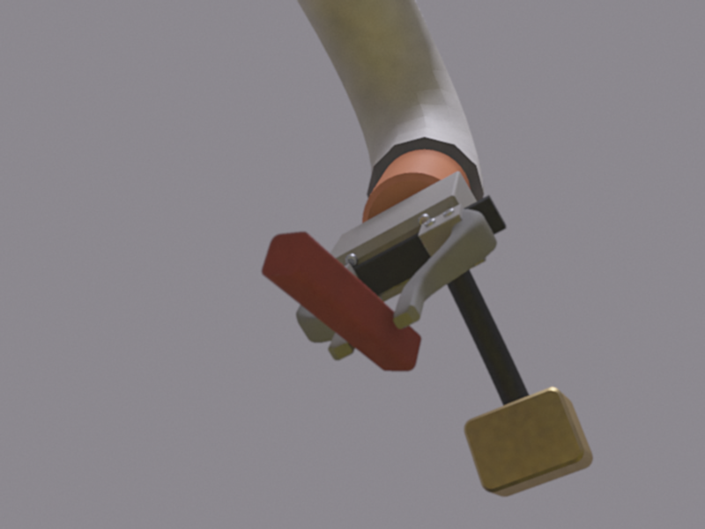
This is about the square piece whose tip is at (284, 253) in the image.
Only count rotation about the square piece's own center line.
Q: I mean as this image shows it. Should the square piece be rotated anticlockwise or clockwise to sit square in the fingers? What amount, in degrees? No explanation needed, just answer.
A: Anticlockwise, 28.0°
